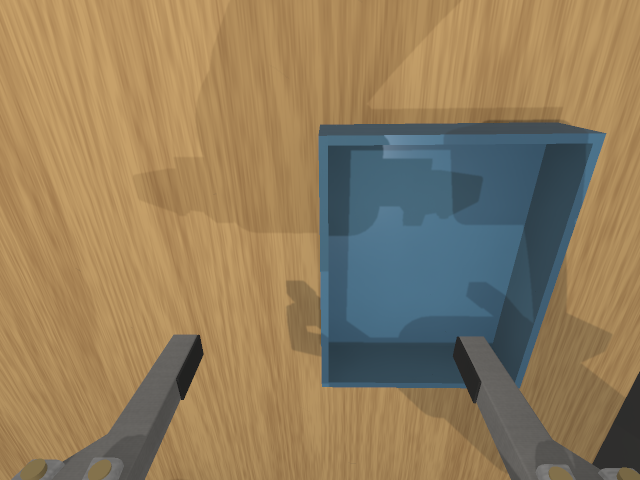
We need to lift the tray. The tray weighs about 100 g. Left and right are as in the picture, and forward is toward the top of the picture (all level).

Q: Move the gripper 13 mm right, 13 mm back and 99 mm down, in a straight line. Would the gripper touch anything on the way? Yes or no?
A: Yes

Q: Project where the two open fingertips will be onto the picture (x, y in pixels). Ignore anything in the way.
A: (277, 248) and (419, 248)
